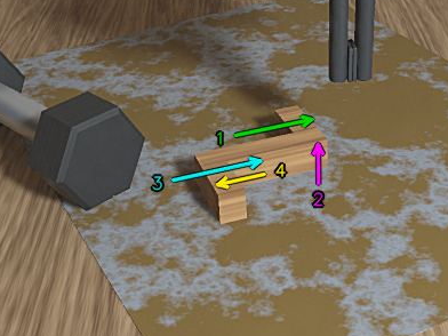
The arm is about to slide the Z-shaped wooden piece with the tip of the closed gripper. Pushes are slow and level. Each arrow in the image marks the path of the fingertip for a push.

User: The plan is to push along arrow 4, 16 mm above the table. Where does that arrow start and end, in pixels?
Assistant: From [264, 174] to [217, 184]

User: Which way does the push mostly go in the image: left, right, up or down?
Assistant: left

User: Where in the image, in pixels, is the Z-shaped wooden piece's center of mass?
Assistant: [261, 160]

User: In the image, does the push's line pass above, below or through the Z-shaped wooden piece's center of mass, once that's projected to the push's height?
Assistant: Below it

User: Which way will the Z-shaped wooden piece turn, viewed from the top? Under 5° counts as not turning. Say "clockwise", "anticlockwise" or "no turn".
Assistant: clockwise
